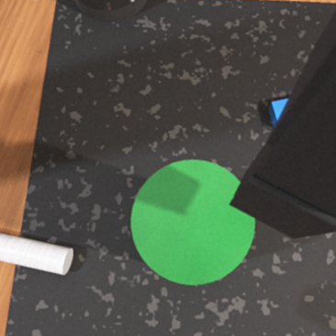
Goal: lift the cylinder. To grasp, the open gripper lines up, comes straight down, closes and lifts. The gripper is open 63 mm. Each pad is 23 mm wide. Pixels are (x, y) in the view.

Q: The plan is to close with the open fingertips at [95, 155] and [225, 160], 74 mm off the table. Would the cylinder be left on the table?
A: Yes.
